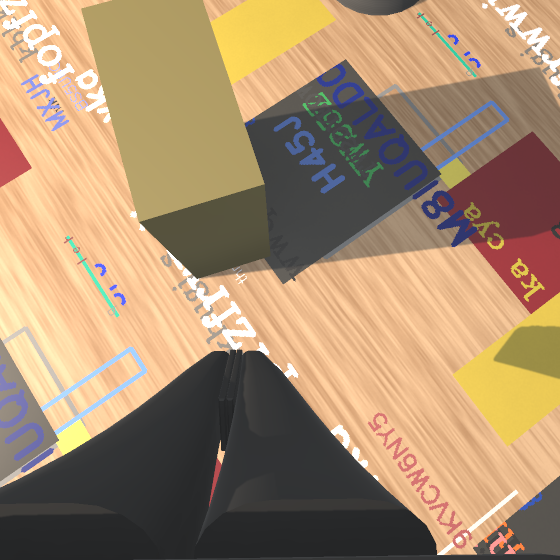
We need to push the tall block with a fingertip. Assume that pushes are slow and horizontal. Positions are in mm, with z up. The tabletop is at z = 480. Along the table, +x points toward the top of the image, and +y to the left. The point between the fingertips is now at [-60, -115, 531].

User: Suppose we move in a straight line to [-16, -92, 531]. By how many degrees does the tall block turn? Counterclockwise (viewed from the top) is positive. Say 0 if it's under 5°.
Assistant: -17

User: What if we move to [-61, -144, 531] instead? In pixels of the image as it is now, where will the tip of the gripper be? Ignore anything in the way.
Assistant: [359, 377]

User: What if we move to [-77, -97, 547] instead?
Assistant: [134, 465]

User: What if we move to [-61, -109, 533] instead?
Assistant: [209, 377]

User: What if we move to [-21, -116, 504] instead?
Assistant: [250, 244]

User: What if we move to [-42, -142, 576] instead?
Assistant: [399, 250]

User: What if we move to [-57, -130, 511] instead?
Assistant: [296, 358]

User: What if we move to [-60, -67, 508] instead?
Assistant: [80, 369]
